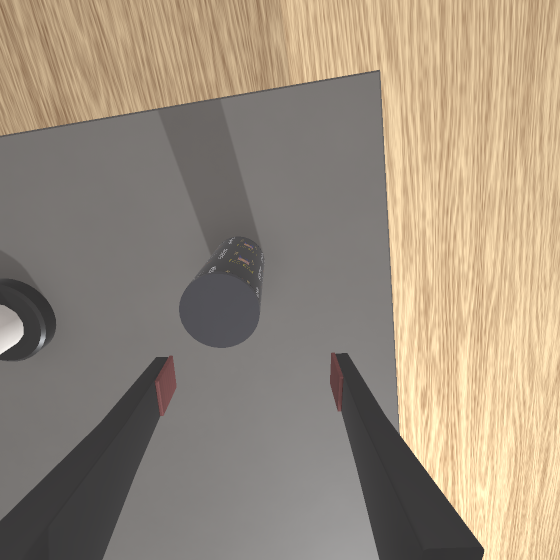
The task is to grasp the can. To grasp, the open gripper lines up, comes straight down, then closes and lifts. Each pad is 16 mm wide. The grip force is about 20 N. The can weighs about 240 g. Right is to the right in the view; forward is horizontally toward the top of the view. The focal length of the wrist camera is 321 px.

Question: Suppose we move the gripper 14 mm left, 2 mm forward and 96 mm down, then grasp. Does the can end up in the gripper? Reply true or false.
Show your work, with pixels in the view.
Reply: Open fingertips: [192, 293] and [288, 292]
Their height above the table: 108 mm
Way in: a finger hits the can at [181, 295].
Answer: false
